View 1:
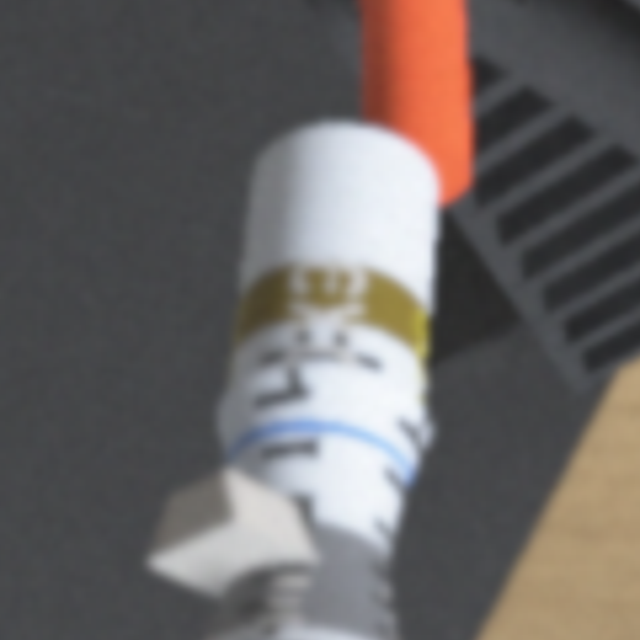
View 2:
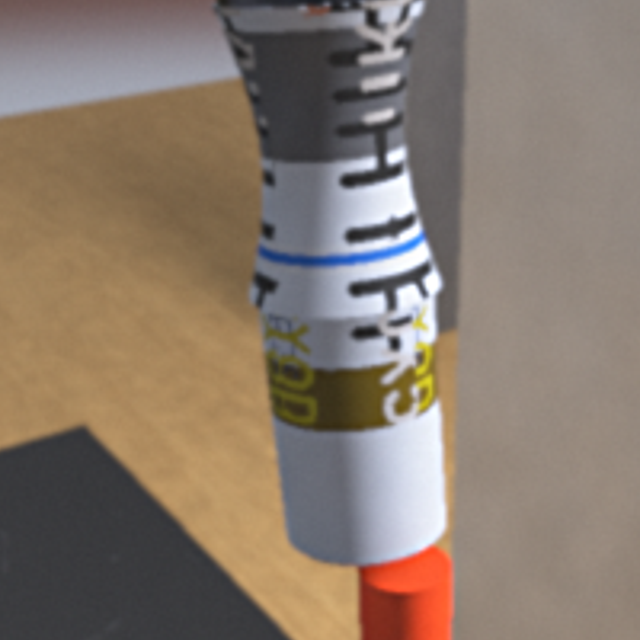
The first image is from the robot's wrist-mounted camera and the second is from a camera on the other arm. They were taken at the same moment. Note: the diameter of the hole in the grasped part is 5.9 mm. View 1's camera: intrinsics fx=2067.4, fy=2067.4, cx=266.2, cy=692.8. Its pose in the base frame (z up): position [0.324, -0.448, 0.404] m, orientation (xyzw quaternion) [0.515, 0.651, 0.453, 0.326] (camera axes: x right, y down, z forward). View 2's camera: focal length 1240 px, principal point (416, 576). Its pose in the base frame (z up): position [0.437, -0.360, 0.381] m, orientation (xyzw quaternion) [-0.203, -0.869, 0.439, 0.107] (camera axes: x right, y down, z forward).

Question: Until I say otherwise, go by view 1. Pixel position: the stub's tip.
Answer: (417, 175)
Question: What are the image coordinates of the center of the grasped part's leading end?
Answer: (345, 181)
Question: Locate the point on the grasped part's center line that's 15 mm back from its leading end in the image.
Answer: (322, 423)
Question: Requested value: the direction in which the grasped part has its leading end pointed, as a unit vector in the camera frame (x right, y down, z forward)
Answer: [0.09, -0.91, 0.40]
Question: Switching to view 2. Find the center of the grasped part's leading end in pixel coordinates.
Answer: (365, 530)
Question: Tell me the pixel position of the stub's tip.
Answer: (404, 565)
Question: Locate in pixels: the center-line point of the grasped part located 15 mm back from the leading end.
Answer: (344, 290)
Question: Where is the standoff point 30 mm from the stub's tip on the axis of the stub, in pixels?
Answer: (401, 22)
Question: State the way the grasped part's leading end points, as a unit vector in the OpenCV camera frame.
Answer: [0.06, 0.87, 0.49]
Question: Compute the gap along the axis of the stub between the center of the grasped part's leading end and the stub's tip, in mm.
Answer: 0.6
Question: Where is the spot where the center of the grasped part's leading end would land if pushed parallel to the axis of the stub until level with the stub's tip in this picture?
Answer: (366, 538)
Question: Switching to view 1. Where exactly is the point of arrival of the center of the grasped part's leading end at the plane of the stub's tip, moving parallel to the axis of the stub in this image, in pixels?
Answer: (345, 172)
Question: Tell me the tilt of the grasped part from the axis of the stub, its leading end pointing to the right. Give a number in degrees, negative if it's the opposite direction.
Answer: 5
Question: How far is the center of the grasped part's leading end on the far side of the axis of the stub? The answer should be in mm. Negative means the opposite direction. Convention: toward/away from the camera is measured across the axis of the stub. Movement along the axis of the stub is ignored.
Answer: -0.5
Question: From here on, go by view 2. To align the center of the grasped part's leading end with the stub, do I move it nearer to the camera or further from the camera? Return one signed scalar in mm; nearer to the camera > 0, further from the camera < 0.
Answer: 3.1
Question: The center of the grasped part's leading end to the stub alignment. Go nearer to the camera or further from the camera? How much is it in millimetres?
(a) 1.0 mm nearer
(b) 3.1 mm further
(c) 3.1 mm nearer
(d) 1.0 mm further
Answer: c
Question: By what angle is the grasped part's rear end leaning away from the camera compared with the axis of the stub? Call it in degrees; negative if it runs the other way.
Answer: 4
